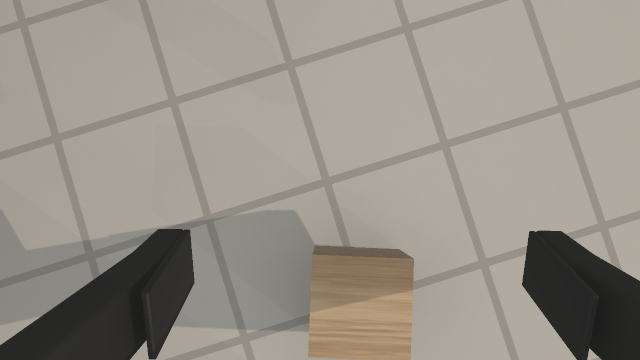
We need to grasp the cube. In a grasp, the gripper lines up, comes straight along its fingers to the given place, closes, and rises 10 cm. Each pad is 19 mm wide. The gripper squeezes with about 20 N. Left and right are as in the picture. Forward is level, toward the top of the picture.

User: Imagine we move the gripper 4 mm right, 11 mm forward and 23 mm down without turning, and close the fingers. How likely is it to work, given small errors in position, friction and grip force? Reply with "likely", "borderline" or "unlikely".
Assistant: borderline

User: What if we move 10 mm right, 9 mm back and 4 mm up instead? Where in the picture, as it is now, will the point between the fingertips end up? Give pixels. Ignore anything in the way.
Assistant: [391, 288]

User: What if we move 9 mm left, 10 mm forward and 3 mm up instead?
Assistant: [330, 226]

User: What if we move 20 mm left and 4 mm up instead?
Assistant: [294, 258]

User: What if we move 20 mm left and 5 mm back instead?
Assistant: [293, 274]
